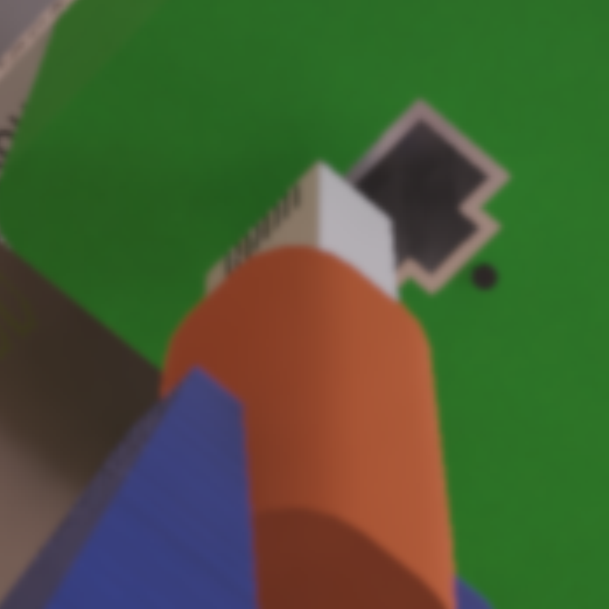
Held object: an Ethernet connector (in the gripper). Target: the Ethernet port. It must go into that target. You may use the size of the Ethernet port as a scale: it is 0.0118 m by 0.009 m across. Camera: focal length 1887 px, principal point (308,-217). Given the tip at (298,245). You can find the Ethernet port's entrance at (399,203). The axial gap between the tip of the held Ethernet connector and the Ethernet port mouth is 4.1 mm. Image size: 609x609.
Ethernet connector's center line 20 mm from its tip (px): (296,405)
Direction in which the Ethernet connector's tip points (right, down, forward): [0.00, -0.24, 0.97]
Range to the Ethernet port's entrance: 13.9 cm
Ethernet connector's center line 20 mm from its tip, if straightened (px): (296,405)
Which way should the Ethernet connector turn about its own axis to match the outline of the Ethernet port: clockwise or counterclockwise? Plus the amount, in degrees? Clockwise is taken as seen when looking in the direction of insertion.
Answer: 0 degrees
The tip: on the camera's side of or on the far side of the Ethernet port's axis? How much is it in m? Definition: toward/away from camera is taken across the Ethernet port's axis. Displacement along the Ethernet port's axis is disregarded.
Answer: 0.0008 m to the far side
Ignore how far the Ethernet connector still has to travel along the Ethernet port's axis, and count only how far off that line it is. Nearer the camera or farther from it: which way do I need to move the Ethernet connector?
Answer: Nearer the camera.
